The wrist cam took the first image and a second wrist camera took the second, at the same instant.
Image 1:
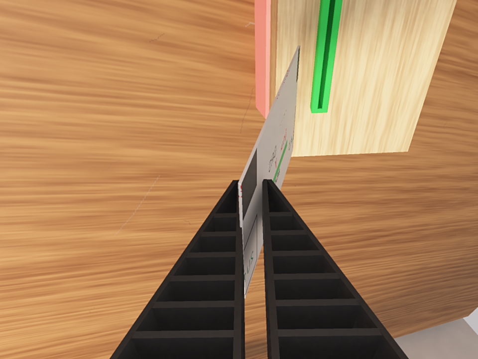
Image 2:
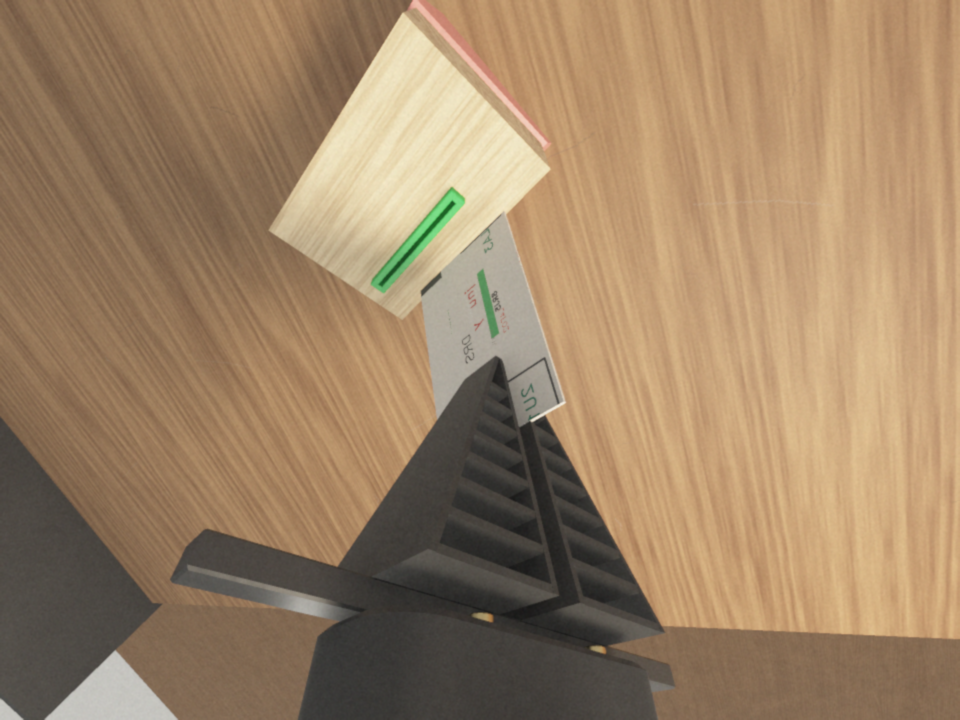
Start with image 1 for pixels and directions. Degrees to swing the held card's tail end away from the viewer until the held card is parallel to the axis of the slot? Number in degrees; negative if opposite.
9
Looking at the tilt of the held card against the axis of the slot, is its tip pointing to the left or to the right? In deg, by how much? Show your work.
Tip at (295, 102)
50 mm back along its center line: (269, 174)
If it were straight, that would be at (311, 183)
The difference has a component of 37.2 px to the left
At about 2.74 px/mm, that's 37.2 / 2.74 = 13.6 mm
Its tail end leans asin(13.6 / 50) = 16° that way, so its tip points to the right
=> 16 deg right
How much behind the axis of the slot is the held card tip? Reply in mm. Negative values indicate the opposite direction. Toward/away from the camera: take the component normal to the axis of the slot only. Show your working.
Image 1: tip at (295, 102), slot at (326, 57)
Image 2: tip at (459, 253), slot at (414, 246)
Let g be the gap along the axis, d the offset away from image 1's camera, and s the offset to the right in image 1
s ≈ -17.6 mm
In image 1 it looks 13.8 mm out along the axis: 0.54 g + 0.84 d + 0.07 s = 13.8
In image 2 it looks -2.7 mm out along the axis: 0.47 g - 0.87 d - 0.11 s = -2.7
Solving: g = 10.6 mm, d = 11.1 mm
=> 11.1
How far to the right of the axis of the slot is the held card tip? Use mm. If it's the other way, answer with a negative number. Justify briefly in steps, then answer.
Tip at (295, 102), slot at (326, 57)
Gap along the axis ≈ 10.6 mm
Pushed straight in, it lands at (292, 89)
Its miss has a component of 40.0 px to the left
Scale that way ≈ 2.27 px/mm
Offset = 40.0 / 2.27 = 17.6 mm
=> -17.6
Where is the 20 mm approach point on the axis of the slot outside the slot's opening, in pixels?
(334, 83)
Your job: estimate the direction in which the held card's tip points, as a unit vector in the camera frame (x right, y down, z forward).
[0.28, -0.65, 0.71]
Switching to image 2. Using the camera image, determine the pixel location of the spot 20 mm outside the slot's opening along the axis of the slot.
(408, 269)
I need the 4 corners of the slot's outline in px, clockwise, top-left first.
(451, 200), (455, 204), (382, 286), (378, 284)
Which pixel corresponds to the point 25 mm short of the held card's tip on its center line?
(468, 297)
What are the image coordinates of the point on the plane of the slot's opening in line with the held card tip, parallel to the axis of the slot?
(460, 242)
